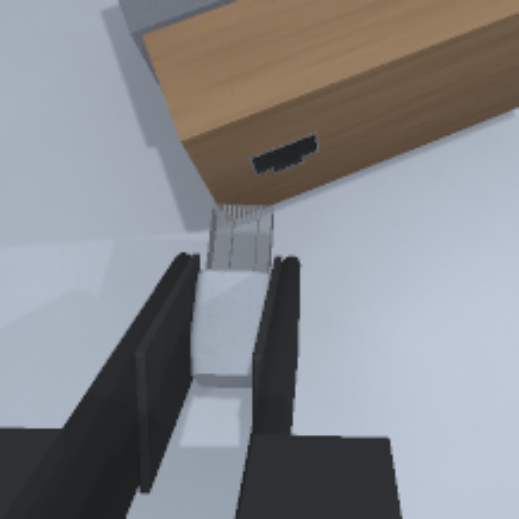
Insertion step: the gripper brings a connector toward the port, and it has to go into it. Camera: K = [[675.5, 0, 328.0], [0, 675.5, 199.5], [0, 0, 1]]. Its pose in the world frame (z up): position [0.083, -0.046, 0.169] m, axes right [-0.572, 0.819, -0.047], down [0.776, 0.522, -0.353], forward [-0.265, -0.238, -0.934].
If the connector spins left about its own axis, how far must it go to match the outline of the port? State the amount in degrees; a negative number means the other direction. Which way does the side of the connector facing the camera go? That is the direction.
5

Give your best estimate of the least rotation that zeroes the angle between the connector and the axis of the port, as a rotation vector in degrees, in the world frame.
[-6, 4, 23]

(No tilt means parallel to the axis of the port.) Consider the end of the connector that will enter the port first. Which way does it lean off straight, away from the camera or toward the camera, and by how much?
Away from the camera, 8°

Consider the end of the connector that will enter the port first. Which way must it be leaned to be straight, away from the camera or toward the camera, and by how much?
Toward the camera, 8°

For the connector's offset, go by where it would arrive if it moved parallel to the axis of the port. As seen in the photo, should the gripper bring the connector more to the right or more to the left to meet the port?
It should bring it more to the right.

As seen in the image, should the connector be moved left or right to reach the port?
Right

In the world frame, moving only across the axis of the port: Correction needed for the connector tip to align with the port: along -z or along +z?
+z

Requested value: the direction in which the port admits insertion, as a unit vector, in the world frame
[-0.54, -0.84, 0.00]

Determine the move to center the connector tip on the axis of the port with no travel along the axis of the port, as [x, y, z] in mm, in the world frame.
[-9.5, 6.1, 12.1]

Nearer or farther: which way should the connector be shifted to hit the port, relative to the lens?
Nearer
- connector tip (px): (244,211)
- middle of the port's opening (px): (285,154)
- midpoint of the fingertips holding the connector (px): (237,306)
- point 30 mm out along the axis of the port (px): (347,300)
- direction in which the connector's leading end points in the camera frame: [0.02, -0.89, 0.46]
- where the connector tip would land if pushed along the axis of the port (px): (239,199)
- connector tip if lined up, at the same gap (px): (290,166)
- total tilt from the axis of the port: 24 deg
